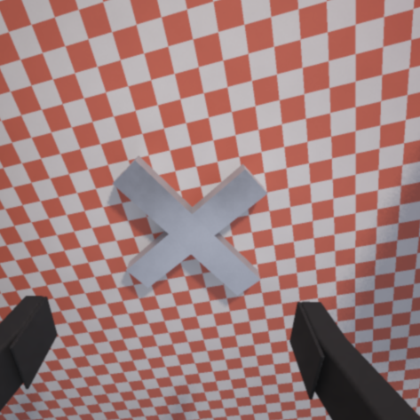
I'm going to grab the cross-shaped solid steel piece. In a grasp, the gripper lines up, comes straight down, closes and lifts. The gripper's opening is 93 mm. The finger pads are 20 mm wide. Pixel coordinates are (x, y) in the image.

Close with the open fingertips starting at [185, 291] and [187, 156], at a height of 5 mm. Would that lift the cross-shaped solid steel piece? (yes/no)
yes
